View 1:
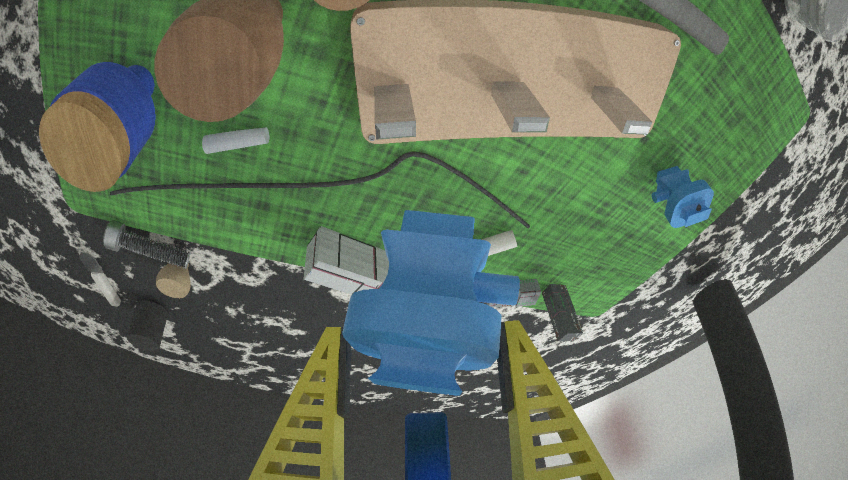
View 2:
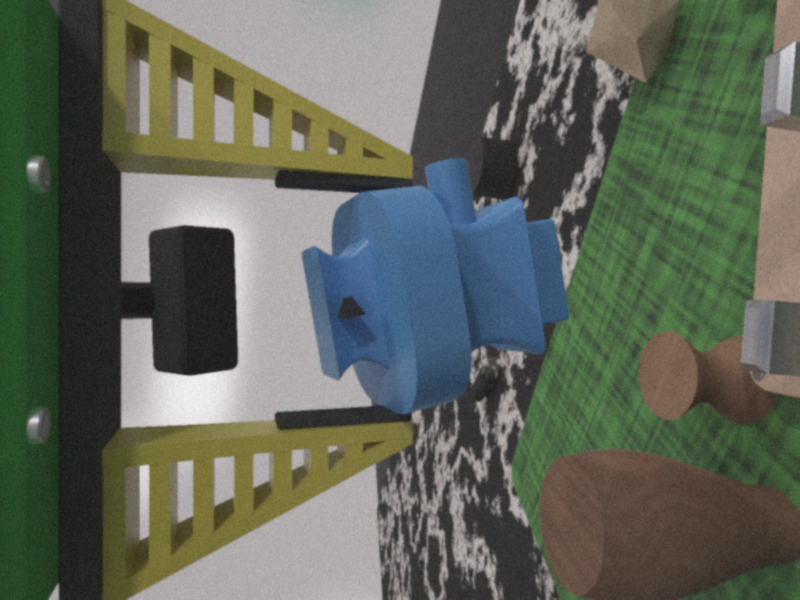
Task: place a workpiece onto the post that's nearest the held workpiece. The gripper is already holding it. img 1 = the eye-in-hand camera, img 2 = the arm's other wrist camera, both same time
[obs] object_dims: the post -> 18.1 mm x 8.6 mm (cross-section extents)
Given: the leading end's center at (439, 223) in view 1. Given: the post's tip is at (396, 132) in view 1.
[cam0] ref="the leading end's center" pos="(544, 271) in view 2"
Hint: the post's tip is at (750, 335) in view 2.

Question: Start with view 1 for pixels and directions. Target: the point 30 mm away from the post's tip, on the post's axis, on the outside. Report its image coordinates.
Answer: (400, 174)
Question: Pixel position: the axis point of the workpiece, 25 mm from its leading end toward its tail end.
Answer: (429, 293)
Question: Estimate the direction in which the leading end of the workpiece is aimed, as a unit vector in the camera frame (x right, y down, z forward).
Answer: [0.14, -0.87, 0.48]
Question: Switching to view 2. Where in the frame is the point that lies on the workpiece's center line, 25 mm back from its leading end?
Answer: (449, 289)
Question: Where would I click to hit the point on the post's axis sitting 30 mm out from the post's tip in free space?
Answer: (642, 326)
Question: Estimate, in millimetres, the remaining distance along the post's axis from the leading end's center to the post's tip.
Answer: 56.6 mm
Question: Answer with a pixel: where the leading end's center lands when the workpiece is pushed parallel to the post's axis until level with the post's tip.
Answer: (755, 291)
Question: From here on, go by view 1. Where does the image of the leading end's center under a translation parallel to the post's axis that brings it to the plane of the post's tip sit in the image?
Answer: (420, 131)
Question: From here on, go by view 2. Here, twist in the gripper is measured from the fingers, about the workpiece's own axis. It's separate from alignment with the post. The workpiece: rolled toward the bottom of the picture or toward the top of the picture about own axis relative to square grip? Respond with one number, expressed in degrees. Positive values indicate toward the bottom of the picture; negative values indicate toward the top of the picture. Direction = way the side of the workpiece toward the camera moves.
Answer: -1
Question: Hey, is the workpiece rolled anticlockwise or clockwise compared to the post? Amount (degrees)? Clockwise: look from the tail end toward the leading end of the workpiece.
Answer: 1° anticlockwise
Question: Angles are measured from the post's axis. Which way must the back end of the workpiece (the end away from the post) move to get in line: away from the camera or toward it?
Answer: Away from the camera
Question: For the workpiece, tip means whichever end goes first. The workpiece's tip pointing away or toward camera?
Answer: away
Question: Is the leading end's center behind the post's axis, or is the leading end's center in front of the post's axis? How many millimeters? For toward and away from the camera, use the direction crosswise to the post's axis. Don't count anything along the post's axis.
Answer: 0.1 mm in front
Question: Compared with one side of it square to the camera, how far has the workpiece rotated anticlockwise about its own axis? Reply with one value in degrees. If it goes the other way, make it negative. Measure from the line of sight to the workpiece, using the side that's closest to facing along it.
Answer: -3
